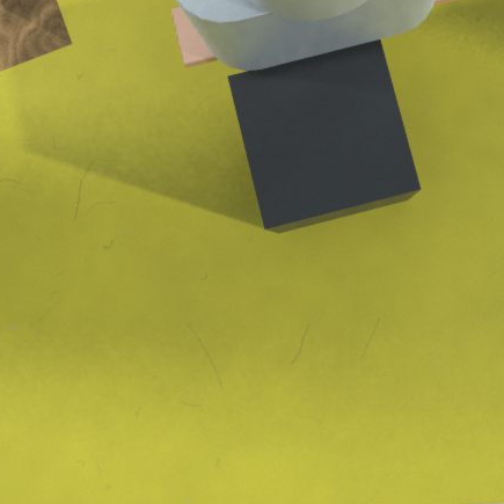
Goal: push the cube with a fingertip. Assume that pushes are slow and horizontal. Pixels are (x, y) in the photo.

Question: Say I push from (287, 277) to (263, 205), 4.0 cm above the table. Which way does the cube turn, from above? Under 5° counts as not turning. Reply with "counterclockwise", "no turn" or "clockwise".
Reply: clockwise
